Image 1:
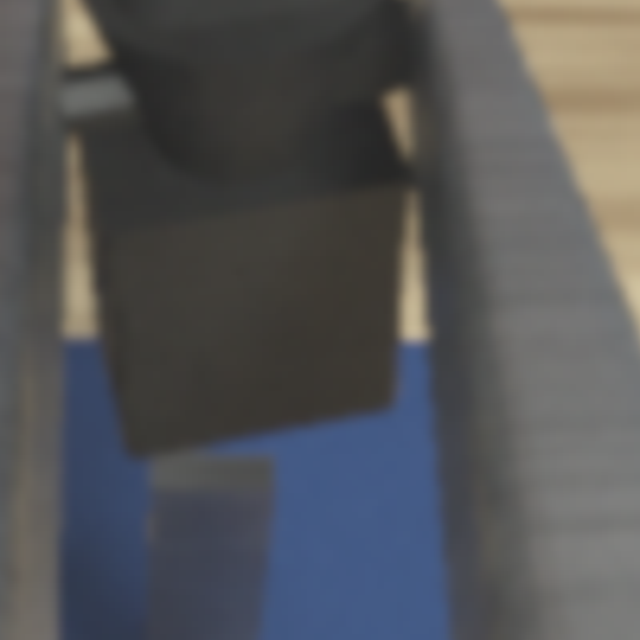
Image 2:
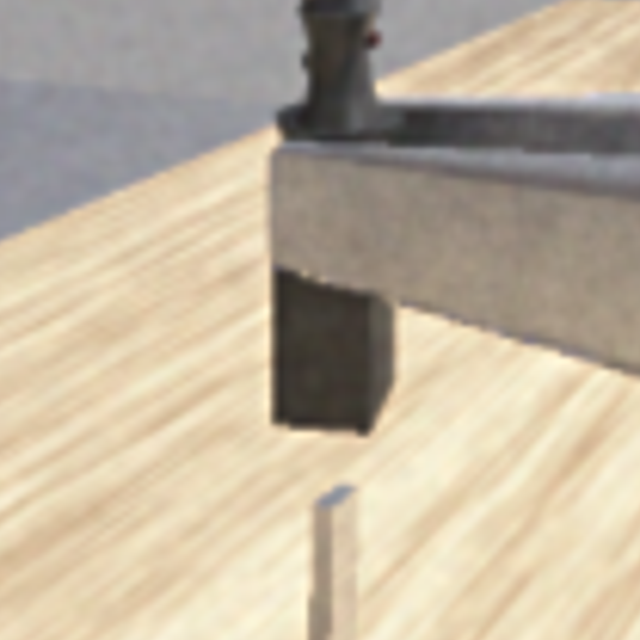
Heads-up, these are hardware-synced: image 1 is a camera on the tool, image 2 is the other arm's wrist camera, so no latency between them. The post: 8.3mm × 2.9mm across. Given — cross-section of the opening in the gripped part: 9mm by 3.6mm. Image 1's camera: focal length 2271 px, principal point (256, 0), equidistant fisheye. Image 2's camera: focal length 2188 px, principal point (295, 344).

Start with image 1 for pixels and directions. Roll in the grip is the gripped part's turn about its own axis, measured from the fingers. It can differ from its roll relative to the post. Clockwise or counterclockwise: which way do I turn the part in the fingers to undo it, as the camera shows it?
clockwise

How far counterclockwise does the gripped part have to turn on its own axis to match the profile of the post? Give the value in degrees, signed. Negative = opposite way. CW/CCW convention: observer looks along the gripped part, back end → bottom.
-11

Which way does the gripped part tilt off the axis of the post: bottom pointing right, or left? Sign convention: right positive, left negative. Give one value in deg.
+4

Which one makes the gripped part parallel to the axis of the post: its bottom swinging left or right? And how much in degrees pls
Left, 4 deg

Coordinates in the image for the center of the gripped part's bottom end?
(243, 363)

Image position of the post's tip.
(213, 470)

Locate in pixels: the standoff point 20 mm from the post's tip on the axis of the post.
(226, 282)

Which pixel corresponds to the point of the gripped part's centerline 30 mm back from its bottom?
(235, 30)

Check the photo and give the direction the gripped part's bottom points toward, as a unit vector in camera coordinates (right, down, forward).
[0.01, 0.71, 0.71]

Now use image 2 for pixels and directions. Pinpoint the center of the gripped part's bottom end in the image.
(335, 405)

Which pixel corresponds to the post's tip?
(336, 495)

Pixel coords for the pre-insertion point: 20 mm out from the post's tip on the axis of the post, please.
(340, 333)

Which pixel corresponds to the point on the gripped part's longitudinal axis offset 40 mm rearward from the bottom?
(339, 74)

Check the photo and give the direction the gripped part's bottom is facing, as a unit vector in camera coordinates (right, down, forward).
[-0.01, 0.94, 0.35]

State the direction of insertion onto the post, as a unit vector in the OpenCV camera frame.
[-0.02, 0.96, 0.29]

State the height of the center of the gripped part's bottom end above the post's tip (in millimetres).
11 mm

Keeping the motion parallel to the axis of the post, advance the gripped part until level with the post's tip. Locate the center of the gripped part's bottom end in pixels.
(333, 489)

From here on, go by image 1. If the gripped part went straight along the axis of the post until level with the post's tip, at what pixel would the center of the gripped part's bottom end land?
(235, 458)
